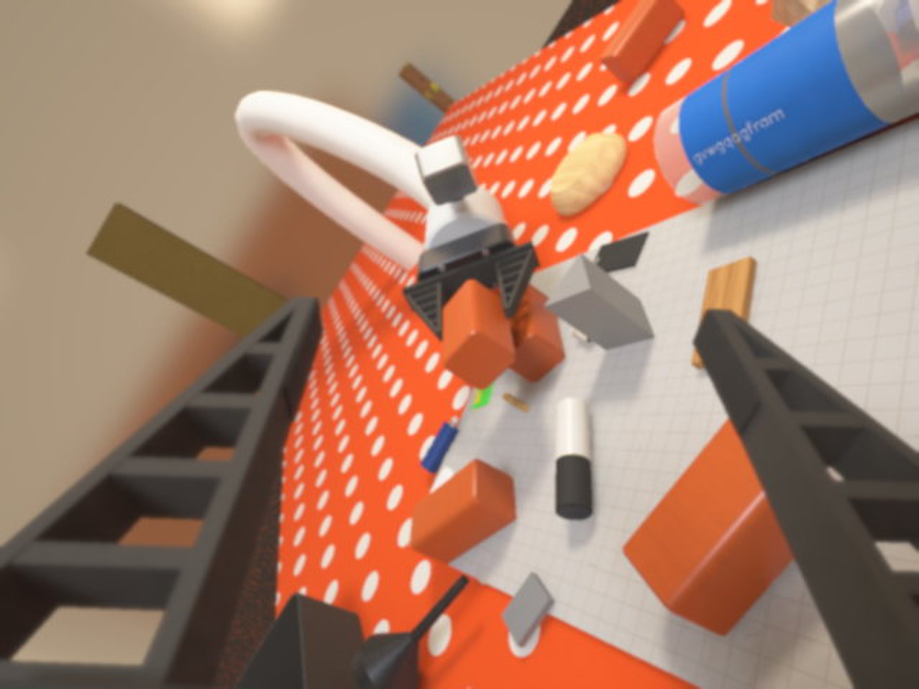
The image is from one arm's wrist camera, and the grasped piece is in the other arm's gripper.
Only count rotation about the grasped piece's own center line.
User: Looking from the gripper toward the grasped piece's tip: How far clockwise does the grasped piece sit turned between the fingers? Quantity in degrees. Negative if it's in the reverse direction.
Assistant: 31

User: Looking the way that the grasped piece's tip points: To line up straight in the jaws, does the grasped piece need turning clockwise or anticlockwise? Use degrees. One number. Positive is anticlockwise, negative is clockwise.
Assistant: 31

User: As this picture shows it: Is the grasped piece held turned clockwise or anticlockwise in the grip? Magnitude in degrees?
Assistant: 31° anticlockwise

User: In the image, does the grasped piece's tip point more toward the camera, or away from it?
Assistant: toward

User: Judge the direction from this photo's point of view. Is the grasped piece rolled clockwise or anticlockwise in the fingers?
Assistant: anticlockwise
